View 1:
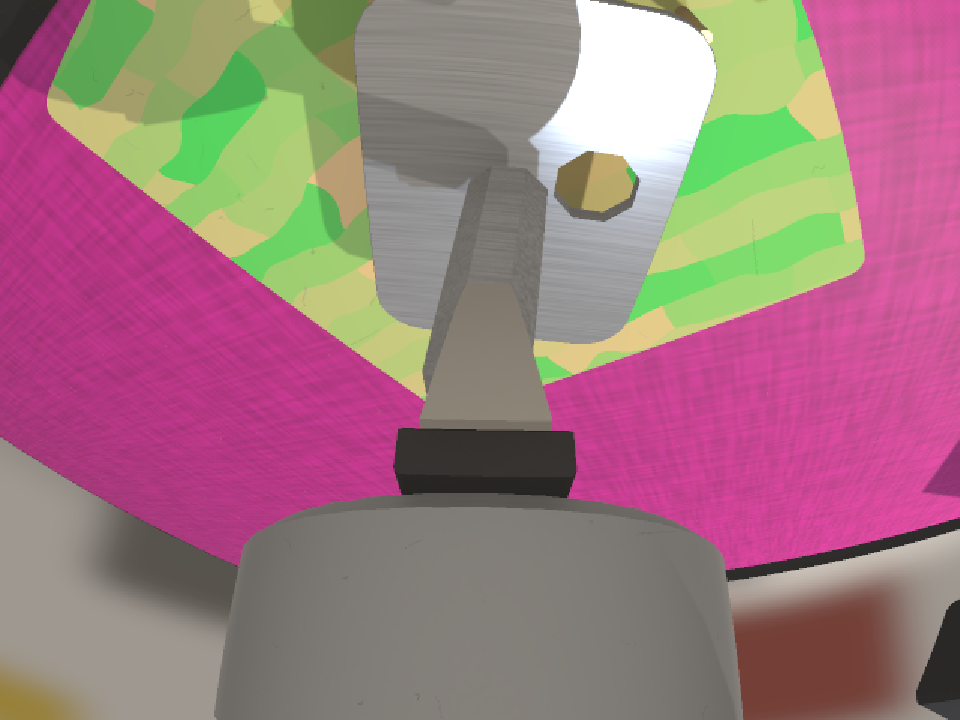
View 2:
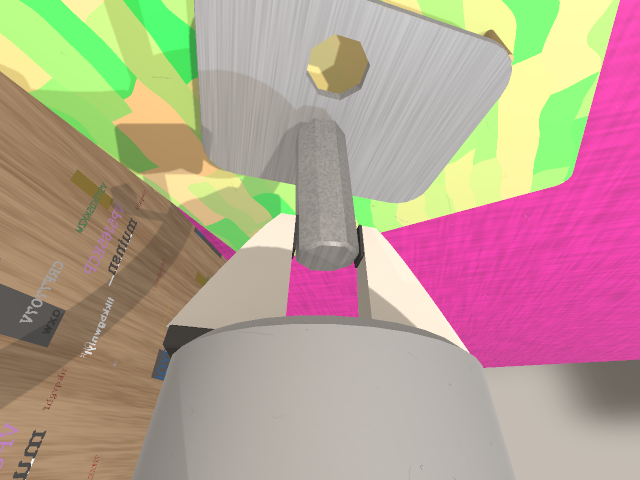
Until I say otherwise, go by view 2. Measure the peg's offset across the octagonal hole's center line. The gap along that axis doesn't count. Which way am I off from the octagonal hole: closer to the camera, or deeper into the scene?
Deeper into the scene.
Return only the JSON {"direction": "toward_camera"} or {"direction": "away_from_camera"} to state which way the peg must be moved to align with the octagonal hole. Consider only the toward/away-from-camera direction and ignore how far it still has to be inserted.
{"direction": "toward_camera"}
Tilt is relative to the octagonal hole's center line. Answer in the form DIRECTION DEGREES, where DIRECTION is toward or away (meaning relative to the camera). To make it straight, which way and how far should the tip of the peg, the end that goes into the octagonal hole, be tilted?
away 4
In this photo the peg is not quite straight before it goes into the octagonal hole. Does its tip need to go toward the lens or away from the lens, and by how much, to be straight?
Away from the lens, 4°
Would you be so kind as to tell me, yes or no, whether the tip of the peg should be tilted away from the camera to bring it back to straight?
Yes
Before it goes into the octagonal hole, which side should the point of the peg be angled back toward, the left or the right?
It should be angled back toward the right.
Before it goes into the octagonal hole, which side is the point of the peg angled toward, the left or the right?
It's angled toward the left.
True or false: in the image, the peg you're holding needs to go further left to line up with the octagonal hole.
False
